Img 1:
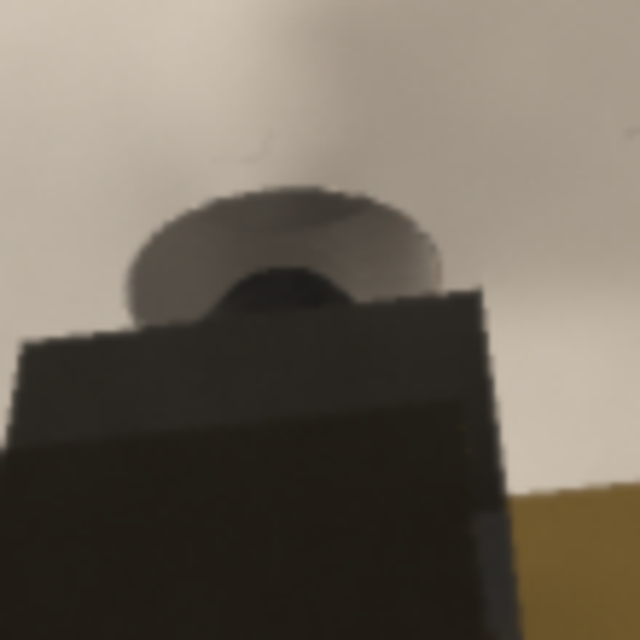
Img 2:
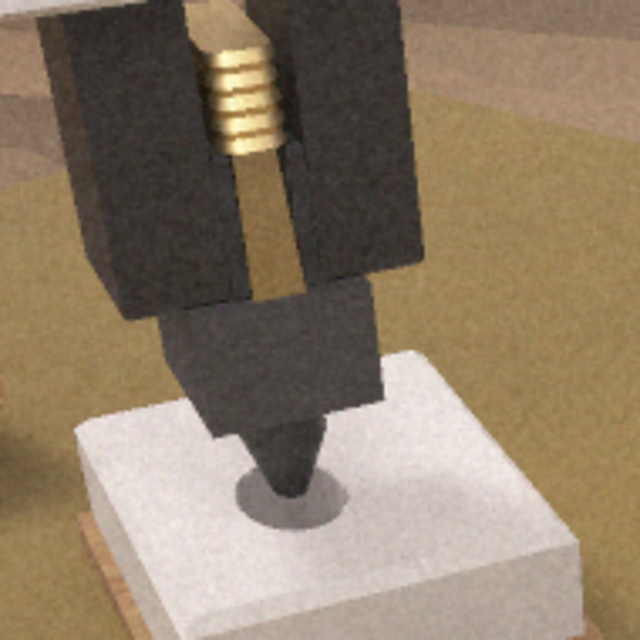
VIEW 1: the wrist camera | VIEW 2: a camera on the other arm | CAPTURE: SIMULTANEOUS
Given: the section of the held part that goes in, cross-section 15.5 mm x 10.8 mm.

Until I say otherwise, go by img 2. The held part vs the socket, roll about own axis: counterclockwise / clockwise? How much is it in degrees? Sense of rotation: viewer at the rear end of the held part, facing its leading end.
0 degrees
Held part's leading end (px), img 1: [282, 299]
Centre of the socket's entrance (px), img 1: [282, 285]
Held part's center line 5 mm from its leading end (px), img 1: [282, 356]
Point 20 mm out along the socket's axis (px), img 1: [281, 536]
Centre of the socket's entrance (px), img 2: [291, 494]
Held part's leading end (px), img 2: [289, 485]
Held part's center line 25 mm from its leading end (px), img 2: [260, 296]
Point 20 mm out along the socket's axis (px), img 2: [267, 346]
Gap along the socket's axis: 0.13 cm
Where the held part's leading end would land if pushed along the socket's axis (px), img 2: [291, 494]
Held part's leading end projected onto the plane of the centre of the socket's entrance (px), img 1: [282, 285]
